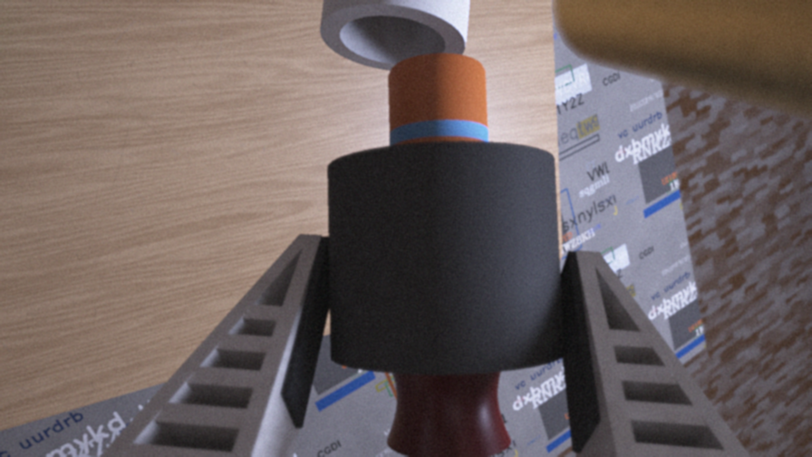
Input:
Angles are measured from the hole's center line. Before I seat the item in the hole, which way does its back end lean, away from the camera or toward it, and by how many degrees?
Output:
Away from the camera, by 2 degrees.
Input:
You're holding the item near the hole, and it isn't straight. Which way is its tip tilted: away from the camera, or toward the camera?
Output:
toward
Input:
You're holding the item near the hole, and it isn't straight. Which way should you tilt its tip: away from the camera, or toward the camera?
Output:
away
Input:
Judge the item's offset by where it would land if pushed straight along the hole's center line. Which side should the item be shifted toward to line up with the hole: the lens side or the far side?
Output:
the far side
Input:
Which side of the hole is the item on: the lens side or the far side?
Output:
the lens side
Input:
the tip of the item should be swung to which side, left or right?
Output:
right
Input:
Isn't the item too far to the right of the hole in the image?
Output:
Yes
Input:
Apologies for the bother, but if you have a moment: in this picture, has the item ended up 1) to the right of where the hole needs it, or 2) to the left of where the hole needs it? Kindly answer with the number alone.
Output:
1
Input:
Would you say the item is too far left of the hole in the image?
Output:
No
